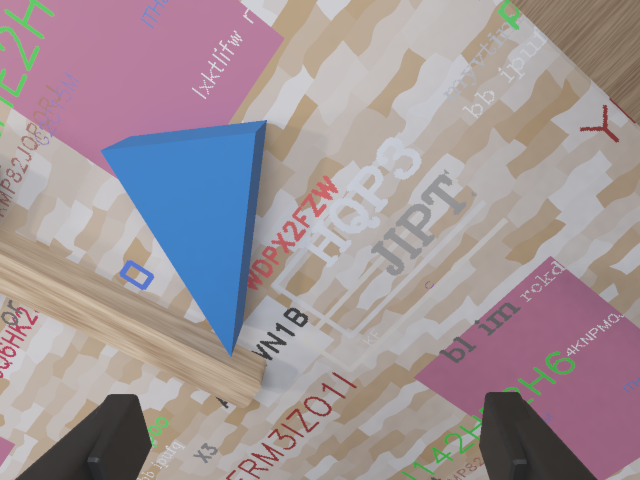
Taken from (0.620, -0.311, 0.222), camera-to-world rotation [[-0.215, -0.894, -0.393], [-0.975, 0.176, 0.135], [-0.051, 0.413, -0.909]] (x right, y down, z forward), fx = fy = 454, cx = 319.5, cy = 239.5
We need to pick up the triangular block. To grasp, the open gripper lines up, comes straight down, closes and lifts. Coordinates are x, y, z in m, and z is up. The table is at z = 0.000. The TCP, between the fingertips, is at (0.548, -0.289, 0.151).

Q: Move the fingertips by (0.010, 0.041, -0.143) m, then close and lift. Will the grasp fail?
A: Yes

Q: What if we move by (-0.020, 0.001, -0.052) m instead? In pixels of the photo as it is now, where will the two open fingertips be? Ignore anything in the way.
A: (225, 344) and (438, 342)

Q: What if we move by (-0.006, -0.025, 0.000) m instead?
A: (266, 428) and (611, 427)
